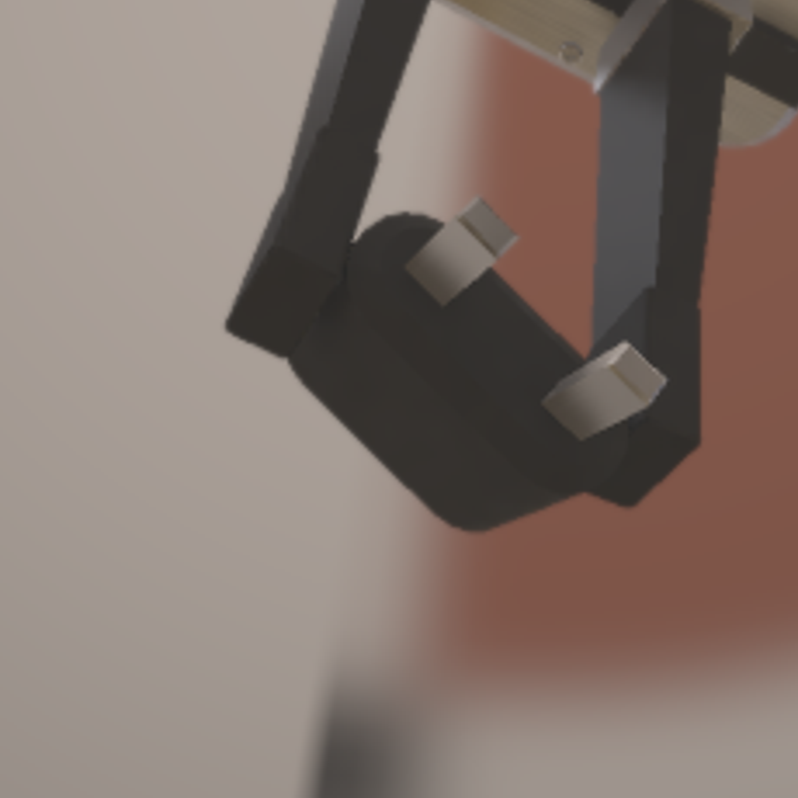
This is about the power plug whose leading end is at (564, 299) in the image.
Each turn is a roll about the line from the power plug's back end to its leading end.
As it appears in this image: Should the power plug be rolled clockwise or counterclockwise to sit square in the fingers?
counterclockwise
